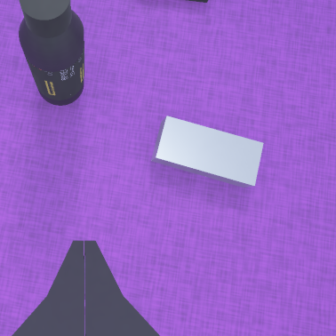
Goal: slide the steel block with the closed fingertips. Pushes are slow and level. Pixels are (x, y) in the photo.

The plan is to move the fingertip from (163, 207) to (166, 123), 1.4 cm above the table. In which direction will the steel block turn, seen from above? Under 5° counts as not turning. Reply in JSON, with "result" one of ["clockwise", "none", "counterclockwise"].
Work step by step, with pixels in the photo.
In the photo, it goes mostly up.
The center of mass is at (205, 152).
The push's line passes left of the center of mass.
Pushing up, left of the center of mass, turns it clockwise.
Answer: {"result": "clockwise"}
